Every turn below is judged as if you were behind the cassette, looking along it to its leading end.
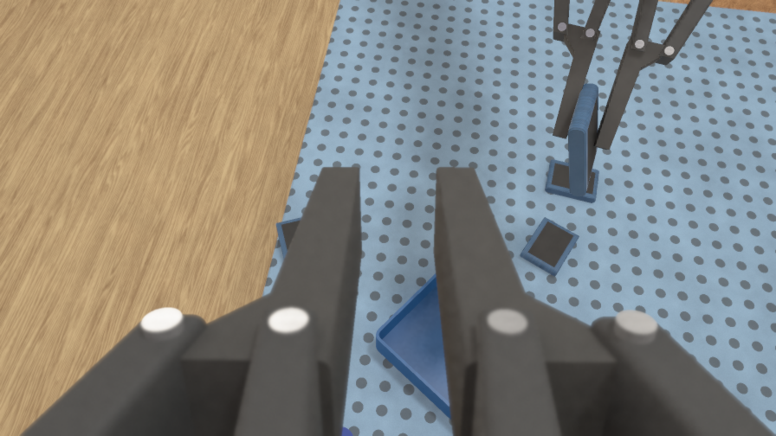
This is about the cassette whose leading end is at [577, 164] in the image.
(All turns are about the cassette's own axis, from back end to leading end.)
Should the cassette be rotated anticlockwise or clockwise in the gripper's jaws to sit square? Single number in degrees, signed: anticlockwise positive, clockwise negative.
14.6
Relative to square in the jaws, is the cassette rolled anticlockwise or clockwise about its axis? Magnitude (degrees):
clockwise, 14.6°
